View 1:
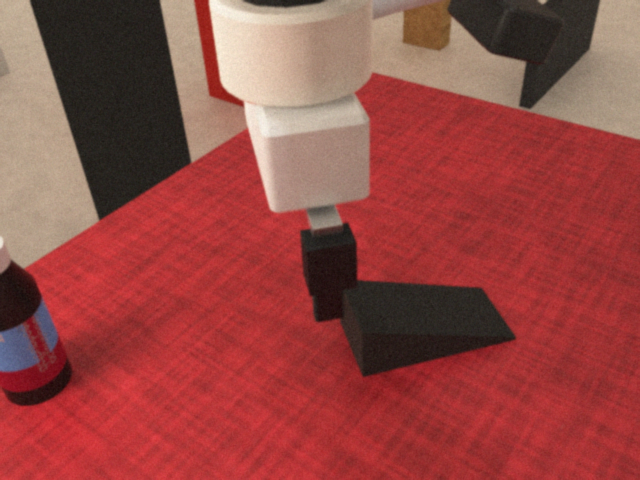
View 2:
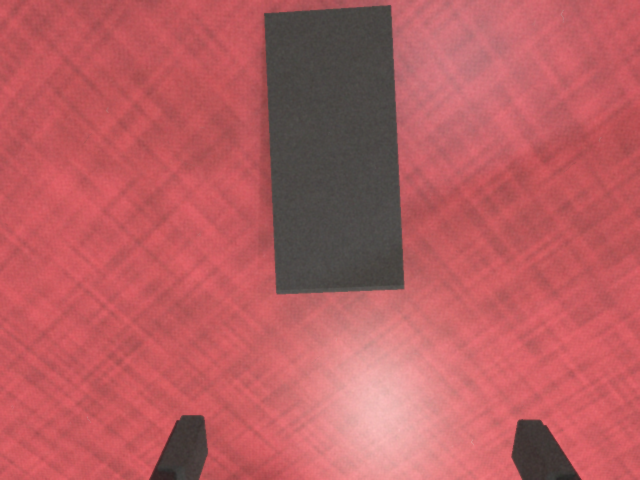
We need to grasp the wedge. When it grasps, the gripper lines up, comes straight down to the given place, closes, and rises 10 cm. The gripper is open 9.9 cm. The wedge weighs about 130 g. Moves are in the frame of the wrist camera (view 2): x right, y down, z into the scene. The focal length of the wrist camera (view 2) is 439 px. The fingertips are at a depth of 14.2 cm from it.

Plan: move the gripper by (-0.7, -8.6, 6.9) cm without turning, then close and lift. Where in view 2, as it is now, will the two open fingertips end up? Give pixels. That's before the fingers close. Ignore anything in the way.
(228, 192) and (434, 193)

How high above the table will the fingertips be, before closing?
0.3 cm

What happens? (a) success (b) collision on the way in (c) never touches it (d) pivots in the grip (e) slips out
a
